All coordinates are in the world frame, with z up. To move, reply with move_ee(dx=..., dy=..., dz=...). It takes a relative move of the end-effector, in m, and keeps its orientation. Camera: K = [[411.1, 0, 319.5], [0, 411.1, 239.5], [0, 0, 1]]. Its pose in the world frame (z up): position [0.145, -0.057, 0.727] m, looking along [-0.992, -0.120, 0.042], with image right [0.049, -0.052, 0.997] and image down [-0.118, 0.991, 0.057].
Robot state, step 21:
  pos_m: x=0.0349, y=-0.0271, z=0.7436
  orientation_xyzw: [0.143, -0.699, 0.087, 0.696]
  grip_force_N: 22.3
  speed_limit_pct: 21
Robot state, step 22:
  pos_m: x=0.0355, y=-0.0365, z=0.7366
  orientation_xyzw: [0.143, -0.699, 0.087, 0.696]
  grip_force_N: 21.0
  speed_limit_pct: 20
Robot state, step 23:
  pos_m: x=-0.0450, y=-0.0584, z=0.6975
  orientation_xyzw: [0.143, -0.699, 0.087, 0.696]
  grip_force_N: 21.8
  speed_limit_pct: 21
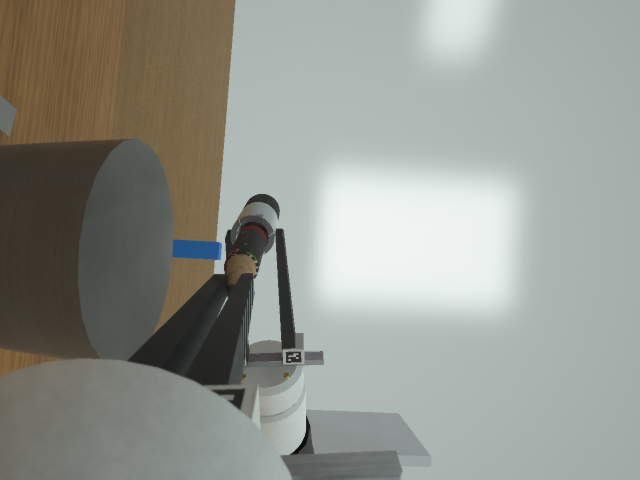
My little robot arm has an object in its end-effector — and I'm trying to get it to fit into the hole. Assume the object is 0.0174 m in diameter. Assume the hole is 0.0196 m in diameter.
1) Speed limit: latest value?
21%
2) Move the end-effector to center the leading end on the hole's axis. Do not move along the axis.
move_ee(dx=-0.0004, dy=0.0009, dz=-0.0007)
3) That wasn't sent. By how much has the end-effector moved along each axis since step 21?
x=-0.0799, y=-0.0313, z=-0.0461
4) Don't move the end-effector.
move_ee(dx=0.0000, dy=0.0000, dz=0.0000)
